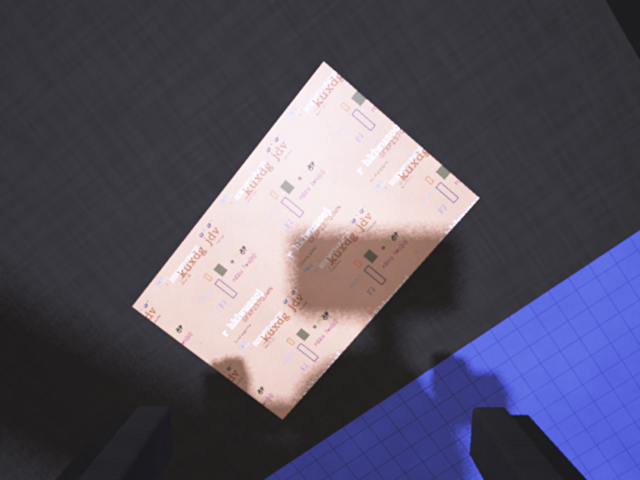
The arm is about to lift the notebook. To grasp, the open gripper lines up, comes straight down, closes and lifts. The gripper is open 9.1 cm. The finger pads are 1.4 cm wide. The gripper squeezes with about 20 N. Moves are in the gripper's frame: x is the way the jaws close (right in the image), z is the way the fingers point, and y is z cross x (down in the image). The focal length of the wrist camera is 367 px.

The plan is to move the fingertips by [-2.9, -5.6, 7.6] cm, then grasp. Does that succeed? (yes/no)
no
